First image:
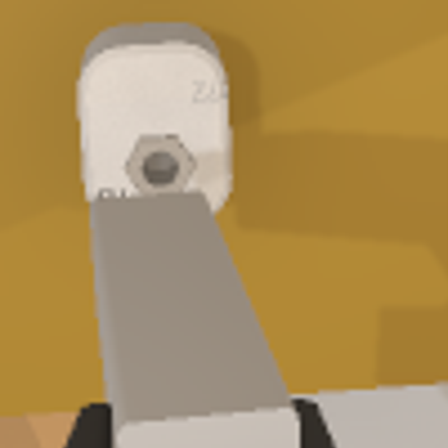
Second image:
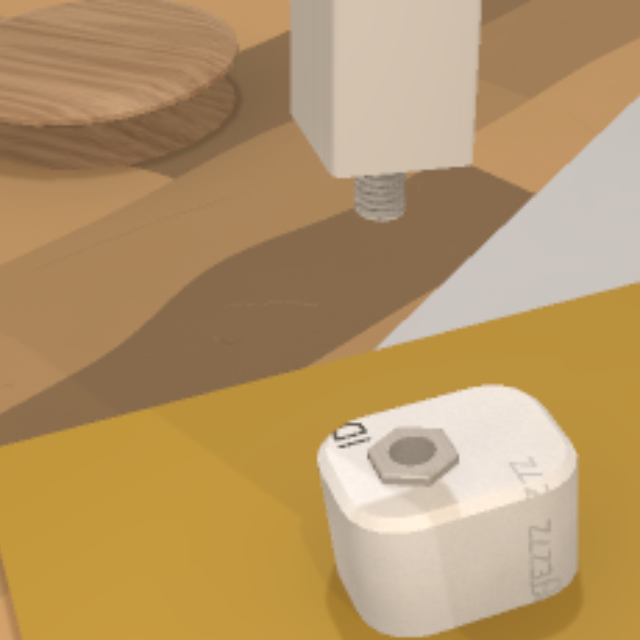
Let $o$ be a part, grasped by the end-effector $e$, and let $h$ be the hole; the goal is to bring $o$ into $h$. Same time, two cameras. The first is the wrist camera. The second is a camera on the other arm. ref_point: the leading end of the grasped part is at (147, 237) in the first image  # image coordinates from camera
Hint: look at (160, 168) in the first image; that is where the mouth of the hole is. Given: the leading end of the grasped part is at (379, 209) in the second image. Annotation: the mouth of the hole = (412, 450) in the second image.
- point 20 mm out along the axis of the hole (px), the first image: (162, 197)
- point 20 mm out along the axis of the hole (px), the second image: (401, 353)
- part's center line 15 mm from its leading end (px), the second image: (381, 114)
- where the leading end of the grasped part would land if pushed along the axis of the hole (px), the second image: (406, 439)
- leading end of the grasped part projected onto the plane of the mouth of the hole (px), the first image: (145, 168)
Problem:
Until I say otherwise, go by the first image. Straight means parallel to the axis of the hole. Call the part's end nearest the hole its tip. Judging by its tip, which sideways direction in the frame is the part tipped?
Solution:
Left
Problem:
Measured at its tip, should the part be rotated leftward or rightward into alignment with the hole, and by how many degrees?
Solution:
Rightward, 3°
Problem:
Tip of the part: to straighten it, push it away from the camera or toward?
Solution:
Toward
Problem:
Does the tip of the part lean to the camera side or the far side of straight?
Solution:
It leans to the far side, by 7°.
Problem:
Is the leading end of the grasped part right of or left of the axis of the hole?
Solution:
left
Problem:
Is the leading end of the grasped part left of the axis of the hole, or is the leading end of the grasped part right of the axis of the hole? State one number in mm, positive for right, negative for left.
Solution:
-3
